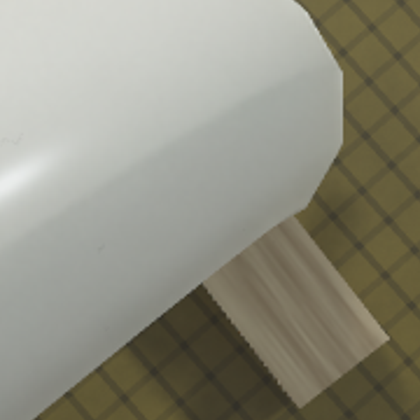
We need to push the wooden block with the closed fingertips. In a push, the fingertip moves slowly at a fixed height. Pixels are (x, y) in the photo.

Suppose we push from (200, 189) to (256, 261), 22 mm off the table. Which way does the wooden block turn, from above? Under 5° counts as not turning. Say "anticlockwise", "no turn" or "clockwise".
no turn
